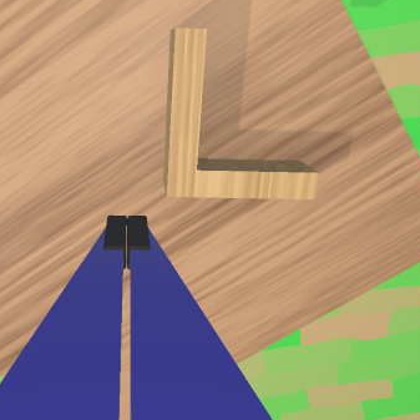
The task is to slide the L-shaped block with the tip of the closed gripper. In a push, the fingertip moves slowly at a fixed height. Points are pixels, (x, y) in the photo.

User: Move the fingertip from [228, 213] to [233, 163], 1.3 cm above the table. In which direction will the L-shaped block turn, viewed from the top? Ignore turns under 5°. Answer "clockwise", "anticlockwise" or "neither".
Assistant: anticlockwise
